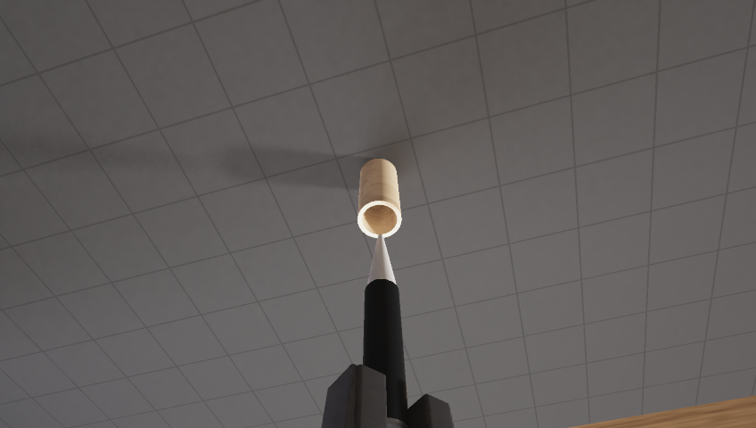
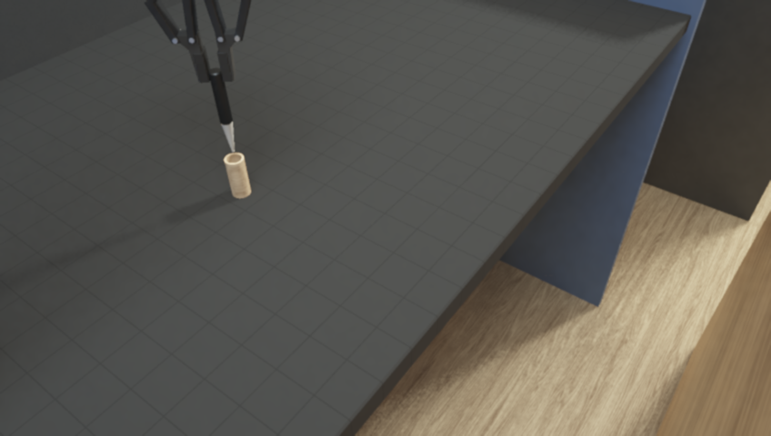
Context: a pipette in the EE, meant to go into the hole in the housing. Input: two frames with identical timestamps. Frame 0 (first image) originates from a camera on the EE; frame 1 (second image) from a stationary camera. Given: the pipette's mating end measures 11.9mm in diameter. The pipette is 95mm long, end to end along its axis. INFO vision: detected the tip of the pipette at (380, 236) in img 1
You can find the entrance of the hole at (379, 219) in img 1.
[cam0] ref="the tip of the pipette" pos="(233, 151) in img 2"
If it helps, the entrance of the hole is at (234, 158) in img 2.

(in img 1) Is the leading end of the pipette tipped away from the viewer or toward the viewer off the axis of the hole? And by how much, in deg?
0°

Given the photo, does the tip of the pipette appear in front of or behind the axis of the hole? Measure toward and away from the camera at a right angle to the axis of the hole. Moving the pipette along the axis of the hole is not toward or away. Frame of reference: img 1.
Behind

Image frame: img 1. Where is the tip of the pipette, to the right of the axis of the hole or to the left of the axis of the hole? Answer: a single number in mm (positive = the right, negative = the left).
0
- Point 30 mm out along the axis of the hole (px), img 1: (380, 258)
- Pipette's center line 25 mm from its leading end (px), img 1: (381, 271)
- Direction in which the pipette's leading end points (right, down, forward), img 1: [-0.01, -0.52, 0.86]
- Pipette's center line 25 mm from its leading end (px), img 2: (228, 131)
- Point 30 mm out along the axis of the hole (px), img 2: (228, 135)
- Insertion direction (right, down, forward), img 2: [0.02, 0.74, 0.68]
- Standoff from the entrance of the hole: 11 mm
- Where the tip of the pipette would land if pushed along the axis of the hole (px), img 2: (235, 159)
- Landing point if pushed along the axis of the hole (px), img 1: (380, 223)
